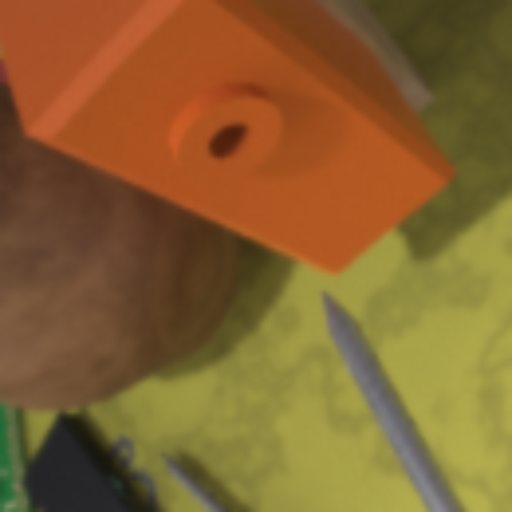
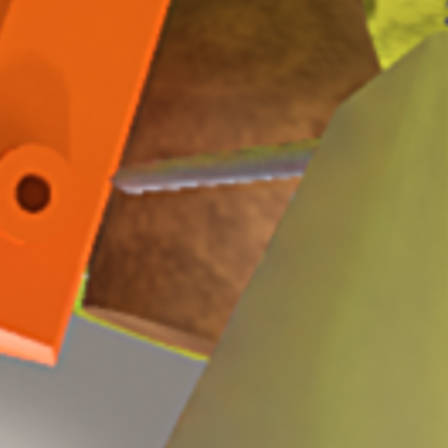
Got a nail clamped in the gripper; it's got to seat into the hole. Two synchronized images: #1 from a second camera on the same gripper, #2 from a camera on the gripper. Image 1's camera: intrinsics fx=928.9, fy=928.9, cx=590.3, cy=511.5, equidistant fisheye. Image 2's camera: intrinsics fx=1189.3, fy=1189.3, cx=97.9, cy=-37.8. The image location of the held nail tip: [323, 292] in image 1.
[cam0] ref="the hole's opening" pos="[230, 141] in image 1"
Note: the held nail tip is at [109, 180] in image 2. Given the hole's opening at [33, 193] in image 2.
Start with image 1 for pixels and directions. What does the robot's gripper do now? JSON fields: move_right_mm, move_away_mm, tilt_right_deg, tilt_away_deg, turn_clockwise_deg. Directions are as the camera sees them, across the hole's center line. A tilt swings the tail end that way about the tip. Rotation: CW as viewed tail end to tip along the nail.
{"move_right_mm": -1.0, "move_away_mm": -0.1, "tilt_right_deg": 1, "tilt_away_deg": -1, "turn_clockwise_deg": 0}
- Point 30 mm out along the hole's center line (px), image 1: [335, 334]
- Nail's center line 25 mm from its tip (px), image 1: [437, 494]
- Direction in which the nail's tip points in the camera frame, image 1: [-0.52, -0.84, 0.17]
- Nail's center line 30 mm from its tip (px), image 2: [255, 163]
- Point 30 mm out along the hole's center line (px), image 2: [135, 185]
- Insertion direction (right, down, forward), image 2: [-0.43, 0.20, 0.88]
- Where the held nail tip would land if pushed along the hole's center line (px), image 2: [28, 187]
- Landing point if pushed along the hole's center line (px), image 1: [238, 137]
